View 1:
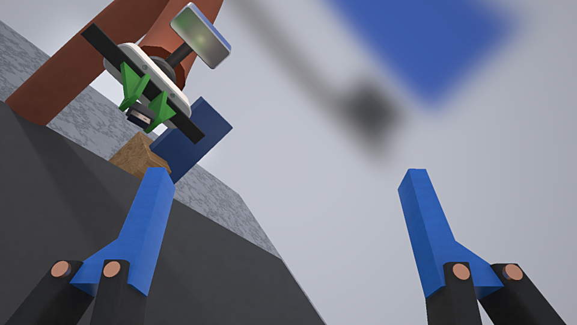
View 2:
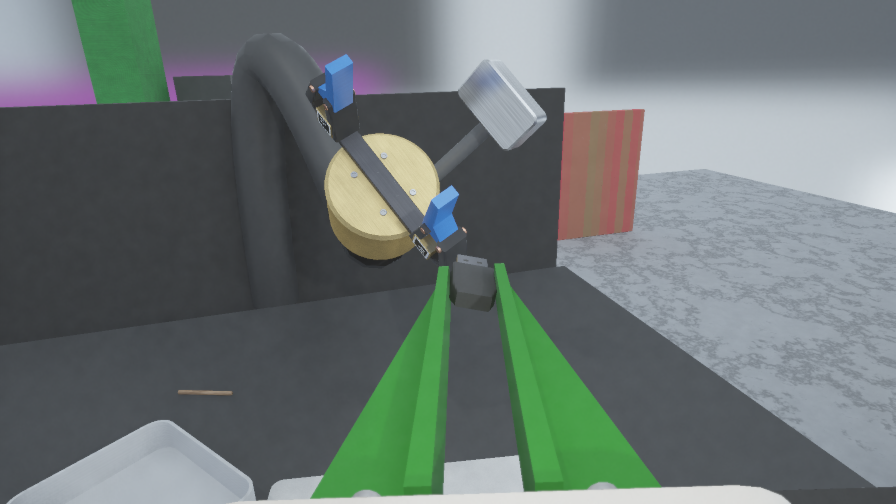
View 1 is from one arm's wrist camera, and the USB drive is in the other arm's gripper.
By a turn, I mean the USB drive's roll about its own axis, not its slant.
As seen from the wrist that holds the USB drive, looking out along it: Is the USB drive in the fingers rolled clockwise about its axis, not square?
Yes

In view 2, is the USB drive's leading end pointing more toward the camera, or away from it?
Away
